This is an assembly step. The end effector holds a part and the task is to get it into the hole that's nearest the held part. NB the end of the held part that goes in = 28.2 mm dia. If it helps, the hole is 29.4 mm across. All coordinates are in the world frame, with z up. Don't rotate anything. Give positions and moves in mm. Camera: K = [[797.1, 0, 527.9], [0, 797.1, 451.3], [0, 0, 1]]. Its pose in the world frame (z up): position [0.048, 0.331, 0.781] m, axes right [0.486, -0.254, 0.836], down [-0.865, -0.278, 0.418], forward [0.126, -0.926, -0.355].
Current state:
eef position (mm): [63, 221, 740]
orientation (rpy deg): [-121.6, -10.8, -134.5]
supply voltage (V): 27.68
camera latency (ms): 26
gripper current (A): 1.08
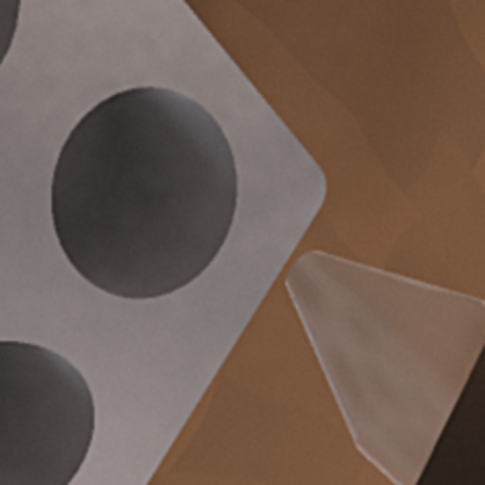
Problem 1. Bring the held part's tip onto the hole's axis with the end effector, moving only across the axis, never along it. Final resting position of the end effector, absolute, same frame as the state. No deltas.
[60, 234, 740]
